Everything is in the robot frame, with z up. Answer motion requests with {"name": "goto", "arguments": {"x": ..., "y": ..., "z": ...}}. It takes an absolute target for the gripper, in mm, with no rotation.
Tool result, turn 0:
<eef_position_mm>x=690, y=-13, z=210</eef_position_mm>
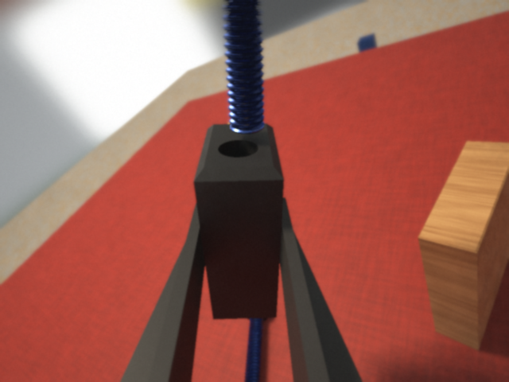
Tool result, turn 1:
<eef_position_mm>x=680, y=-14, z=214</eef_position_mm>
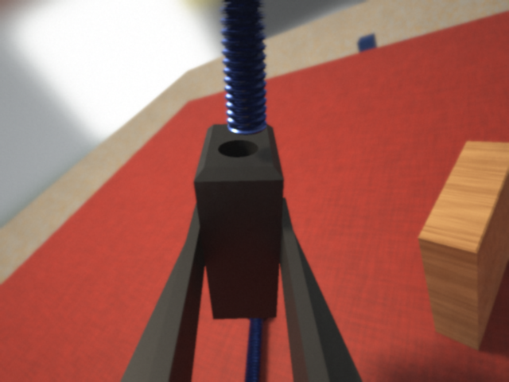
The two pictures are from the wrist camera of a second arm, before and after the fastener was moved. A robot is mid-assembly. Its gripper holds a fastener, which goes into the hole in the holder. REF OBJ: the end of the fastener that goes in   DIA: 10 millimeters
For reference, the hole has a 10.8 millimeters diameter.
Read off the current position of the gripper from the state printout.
x=680, y=-14, z=214

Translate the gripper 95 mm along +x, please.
{"name": "goto", "arguments": {"x": 775, "y": -14, "z": 214}}

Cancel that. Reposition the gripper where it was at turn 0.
{"name": "goto", "arguments": {"x": 690, "y": -13, "z": 210}}
